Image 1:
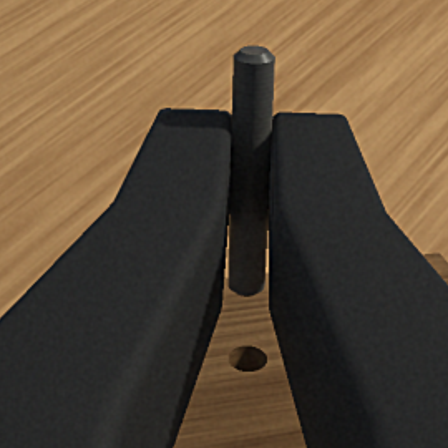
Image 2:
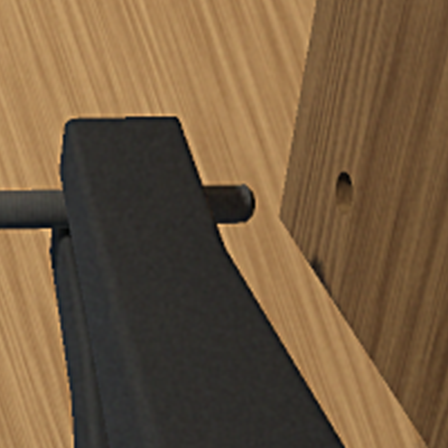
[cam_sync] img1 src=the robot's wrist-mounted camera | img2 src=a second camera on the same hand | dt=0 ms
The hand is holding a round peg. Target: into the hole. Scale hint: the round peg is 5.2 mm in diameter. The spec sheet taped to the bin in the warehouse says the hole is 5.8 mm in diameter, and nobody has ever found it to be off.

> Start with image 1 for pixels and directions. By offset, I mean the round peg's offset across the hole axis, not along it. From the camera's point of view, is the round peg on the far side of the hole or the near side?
The near side
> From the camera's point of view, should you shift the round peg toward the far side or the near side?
The far side
